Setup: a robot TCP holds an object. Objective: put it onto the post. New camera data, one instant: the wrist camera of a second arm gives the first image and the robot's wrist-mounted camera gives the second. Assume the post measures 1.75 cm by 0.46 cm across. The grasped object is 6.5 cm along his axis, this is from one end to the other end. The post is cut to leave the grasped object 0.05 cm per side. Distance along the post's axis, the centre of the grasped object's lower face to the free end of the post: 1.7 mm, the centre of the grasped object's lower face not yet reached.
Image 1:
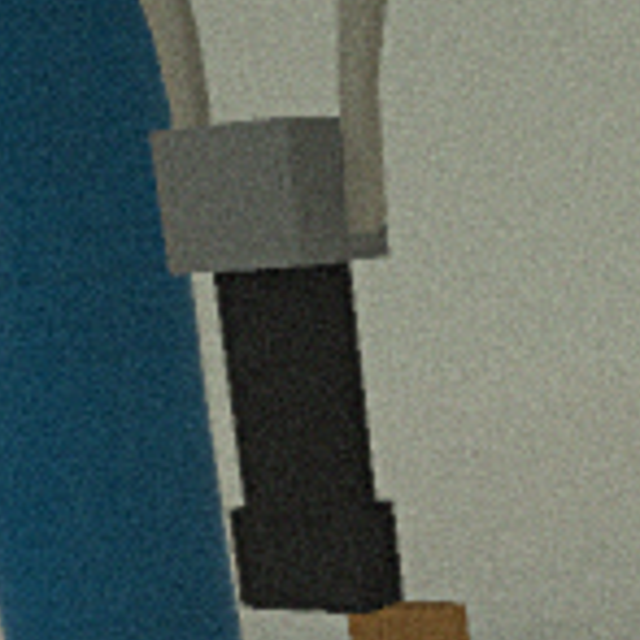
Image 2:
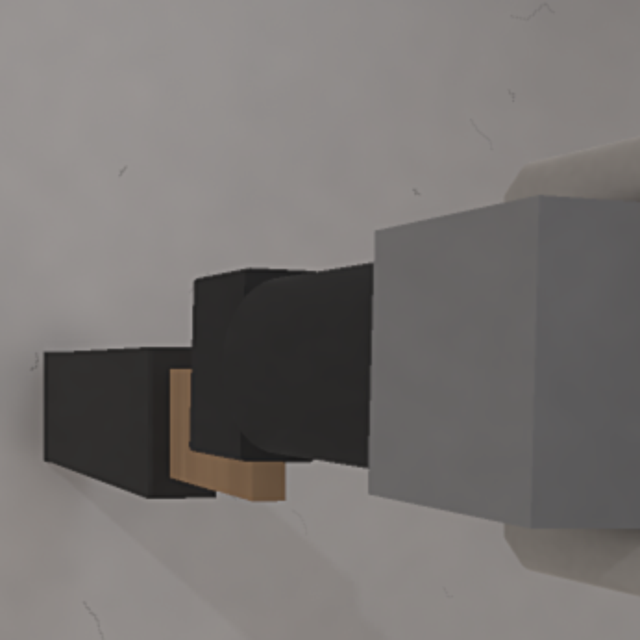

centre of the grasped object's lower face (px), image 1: (322, 604)
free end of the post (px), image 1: (404, 604)
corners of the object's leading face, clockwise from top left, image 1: (239, 608), (280, 593), (406, 600), (367, 615)
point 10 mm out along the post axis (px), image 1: (396, 536)
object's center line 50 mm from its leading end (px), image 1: (277, 240)
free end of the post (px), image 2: (269, 435)
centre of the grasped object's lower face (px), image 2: (224, 365)
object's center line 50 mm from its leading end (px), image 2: (503, 365)
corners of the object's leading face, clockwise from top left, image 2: (192, 277), (260, 281), (255, 452), (187, 451)
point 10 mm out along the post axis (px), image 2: (306, 440)
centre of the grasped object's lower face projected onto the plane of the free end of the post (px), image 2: (219, 365)
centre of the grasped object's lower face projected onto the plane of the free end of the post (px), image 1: (324, 615)
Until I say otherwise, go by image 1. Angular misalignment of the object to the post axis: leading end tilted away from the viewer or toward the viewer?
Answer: toward
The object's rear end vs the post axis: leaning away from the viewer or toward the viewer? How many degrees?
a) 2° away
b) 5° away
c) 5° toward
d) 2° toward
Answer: a
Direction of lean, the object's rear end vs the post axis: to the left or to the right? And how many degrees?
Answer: right, 1°
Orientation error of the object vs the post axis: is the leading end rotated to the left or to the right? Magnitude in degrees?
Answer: left, 1°
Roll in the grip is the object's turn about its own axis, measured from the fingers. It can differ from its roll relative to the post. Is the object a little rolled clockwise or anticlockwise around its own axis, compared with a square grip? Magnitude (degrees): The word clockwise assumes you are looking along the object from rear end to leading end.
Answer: clockwise, 2°
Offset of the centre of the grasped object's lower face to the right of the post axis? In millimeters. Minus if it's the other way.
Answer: -11.6
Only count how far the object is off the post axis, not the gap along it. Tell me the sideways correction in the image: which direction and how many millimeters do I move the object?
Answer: Right, 11.6 mm
